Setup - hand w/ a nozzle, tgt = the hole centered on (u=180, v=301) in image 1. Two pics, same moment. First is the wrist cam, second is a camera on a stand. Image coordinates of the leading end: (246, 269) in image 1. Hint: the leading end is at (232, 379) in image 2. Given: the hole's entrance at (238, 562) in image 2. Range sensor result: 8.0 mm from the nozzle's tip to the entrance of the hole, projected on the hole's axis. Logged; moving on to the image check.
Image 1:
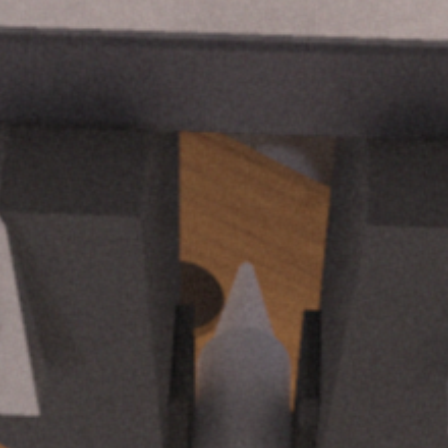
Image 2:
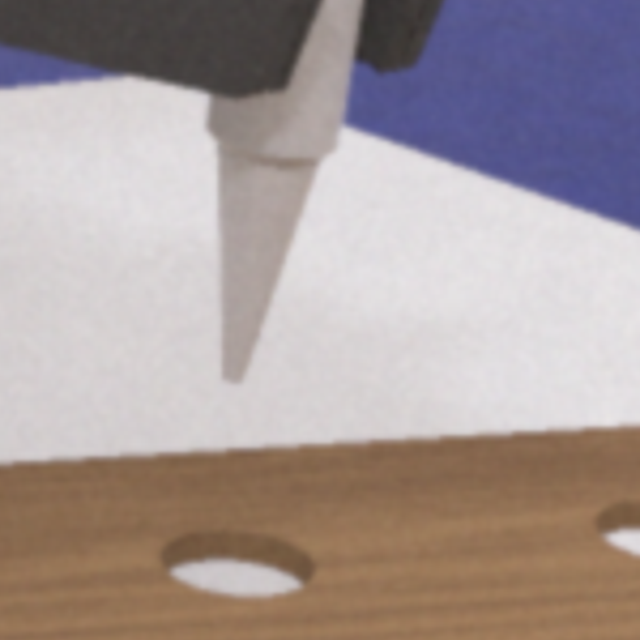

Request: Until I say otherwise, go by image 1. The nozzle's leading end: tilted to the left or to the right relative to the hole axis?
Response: Left
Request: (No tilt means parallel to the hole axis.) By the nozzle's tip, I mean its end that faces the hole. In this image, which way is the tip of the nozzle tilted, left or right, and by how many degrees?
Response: Left, 3 degrees
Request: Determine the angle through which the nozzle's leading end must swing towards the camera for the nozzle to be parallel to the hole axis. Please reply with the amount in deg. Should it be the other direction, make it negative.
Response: -1
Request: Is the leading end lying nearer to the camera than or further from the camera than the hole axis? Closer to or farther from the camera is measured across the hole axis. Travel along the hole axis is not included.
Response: Nearer
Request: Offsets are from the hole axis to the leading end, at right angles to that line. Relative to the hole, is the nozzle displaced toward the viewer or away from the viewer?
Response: Toward the viewer
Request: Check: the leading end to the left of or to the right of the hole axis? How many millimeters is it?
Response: Right, 6.4 mm
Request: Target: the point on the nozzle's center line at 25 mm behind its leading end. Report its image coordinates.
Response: (242, 420)
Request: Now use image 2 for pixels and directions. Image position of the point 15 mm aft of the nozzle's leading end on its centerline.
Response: (266, 165)
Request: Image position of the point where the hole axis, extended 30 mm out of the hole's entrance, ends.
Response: (286, 119)
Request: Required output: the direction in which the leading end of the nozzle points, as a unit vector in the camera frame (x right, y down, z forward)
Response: [-0.19, 0.92, 0.34]
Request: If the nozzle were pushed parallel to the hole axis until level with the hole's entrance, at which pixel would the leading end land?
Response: (221, 490)
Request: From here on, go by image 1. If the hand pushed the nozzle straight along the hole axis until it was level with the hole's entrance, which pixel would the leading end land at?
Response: (250, 230)
